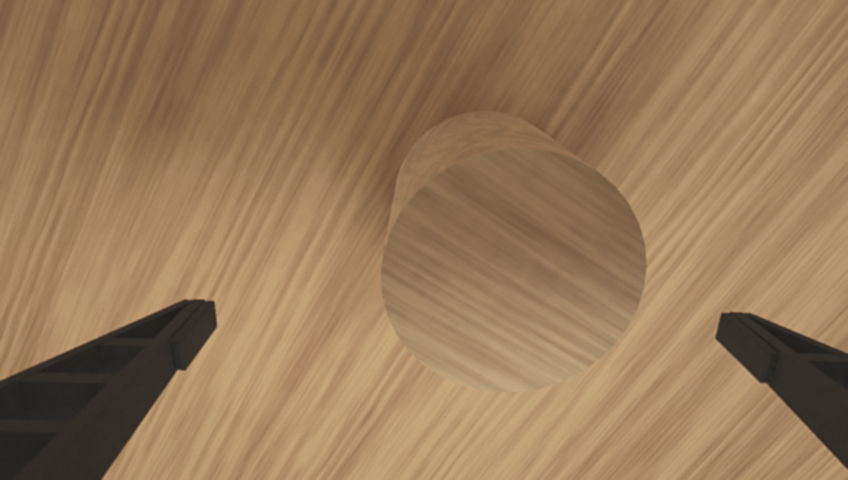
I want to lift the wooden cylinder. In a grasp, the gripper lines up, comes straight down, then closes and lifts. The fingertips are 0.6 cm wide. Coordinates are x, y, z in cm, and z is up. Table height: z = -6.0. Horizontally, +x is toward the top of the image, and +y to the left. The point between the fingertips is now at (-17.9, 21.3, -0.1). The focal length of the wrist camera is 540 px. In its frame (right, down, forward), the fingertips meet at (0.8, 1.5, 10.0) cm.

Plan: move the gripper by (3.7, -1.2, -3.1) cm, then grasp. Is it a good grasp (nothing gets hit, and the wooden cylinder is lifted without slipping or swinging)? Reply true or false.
false

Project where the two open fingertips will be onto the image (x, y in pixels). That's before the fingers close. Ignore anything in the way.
(301, 90) and (728, 102)

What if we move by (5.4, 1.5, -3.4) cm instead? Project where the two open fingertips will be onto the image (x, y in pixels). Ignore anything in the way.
(168, 7) and (610, 21)
